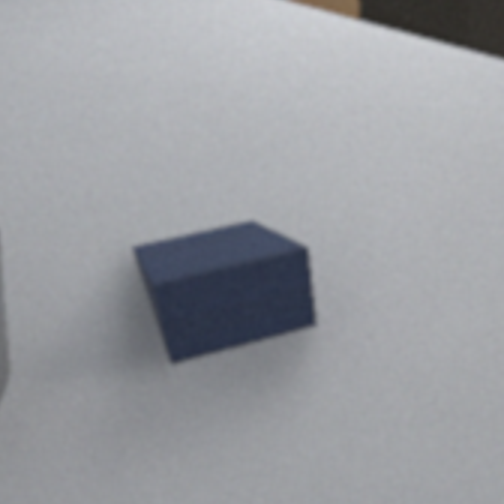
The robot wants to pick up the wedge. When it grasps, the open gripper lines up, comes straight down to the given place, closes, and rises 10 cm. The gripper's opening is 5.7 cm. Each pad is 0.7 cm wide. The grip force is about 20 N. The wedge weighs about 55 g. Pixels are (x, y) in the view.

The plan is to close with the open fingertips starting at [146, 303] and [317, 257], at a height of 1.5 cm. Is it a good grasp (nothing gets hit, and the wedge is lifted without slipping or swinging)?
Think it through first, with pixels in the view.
Way in: clear.
The fingers overlap it by 1.0 cm from their tips.
Width at the pads: 4.7 cm
Once gripped, the pads press on it head-on.
Weight: about 55 g
Center of mass: [220, 276], 1.4 cm horizontally from the middle of where it's gripped
The pads can hold that.
Answer: Yes.
